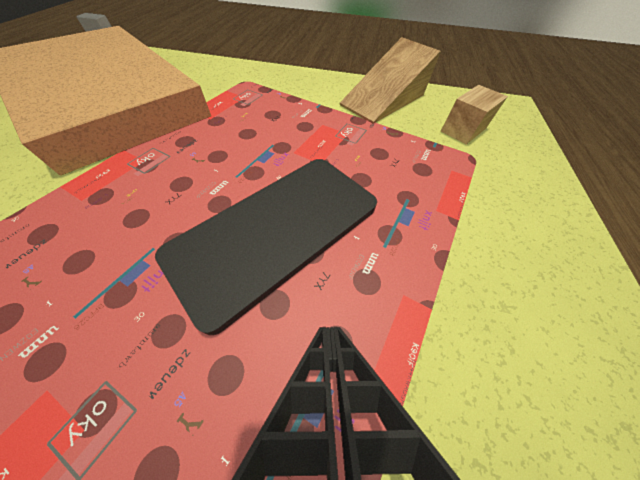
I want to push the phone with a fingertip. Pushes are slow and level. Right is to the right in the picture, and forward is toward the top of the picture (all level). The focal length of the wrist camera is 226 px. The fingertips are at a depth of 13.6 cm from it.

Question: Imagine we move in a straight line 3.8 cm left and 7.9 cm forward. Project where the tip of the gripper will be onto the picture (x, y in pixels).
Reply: (279, 225)

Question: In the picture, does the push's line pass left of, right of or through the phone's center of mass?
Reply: Through it

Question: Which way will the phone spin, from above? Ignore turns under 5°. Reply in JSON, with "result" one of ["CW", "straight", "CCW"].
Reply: {"result": "straight"}

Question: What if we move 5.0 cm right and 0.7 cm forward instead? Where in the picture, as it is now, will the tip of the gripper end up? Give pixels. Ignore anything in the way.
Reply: (408, 321)

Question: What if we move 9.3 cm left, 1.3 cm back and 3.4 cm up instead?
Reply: (123, 349)

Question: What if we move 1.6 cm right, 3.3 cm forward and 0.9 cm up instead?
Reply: (353, 276)
